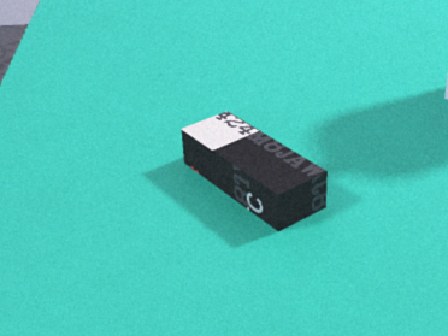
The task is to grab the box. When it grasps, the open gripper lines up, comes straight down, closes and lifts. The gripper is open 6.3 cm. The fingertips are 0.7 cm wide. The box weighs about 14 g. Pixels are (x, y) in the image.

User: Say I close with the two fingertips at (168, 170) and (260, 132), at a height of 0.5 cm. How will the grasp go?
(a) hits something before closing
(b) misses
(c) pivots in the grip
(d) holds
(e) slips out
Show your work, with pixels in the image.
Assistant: Way in: clear.
The fingers overlap it by 1.7 cm from their tips.
Width at the pads: 3.1 cm
Once gripped, the pads press on it head-on.
Weight: about 14 g
Center of mass: (251, 166), 3.4 cm horizontally from the middle of where it's gripped
The pads can hold that.
Answer: d
